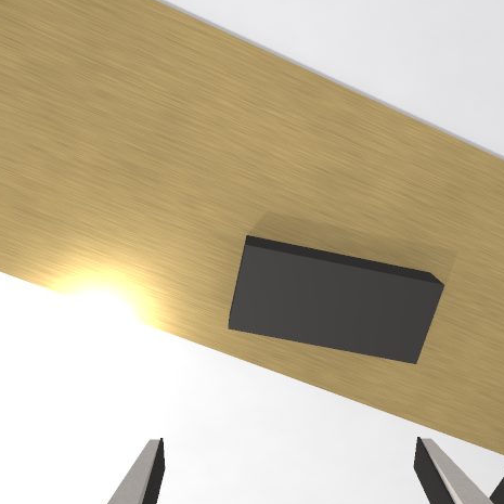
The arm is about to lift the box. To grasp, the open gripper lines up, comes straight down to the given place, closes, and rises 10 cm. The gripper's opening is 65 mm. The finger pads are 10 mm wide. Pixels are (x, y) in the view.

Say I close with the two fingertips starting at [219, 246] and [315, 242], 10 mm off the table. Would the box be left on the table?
Yes
